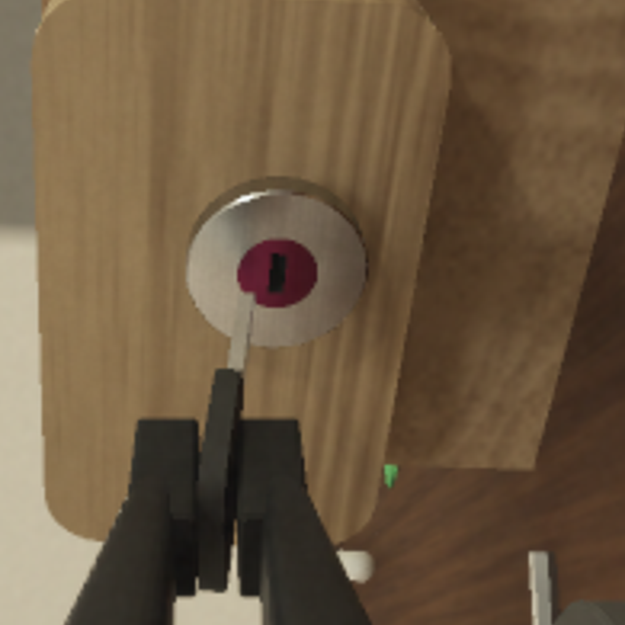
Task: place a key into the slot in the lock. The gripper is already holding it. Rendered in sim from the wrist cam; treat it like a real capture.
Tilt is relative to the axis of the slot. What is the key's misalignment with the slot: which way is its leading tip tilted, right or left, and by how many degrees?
Right, 8.6 degrees
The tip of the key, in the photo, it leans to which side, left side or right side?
right
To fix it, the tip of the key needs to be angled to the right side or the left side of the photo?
It needs to be angled to the left side.
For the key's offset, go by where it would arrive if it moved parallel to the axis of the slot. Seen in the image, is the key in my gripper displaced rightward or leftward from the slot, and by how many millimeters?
Leftward, 5.1 mm
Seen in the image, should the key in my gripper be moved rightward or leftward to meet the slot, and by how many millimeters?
Rightward, 5.1 mm
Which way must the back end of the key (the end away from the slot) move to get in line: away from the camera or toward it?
Toward it
